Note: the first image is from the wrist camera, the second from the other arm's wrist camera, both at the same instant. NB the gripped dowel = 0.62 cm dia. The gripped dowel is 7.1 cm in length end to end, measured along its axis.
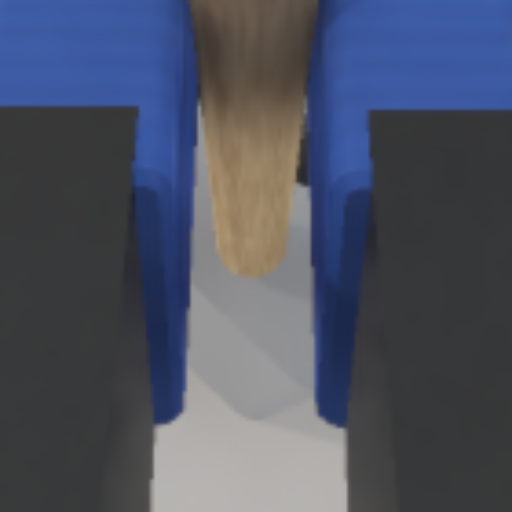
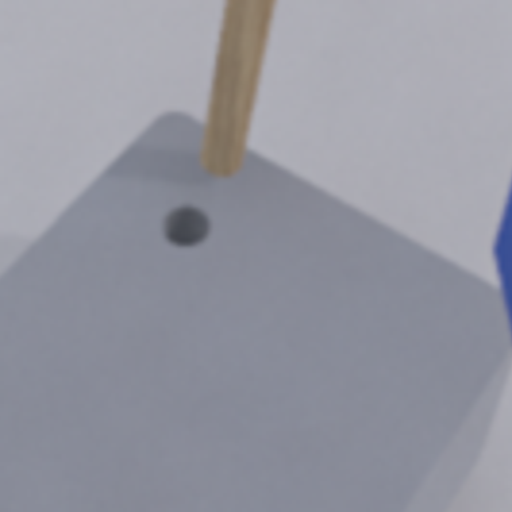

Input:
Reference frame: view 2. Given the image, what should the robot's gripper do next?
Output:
Swing the gripped dowel's rear end 7.6 deg to the left, pivoting on its bottom. Move the gripped dowel 5.6 mm to the left and 9.4 mm nearer to the camera. Then guide it straight in.
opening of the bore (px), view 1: (311, 150)
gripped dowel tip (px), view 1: (251, 242)
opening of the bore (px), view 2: (185, 226)
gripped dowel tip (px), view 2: (221, 159)
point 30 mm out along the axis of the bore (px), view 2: (175, 86)
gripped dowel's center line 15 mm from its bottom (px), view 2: (233, 91)
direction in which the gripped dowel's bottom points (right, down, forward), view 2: [-0.08, 0.63, 0.77]
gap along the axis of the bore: 2.8 mm
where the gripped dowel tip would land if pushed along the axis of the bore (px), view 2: (221, 171)
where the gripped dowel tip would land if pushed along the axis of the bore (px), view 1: (247, 247)
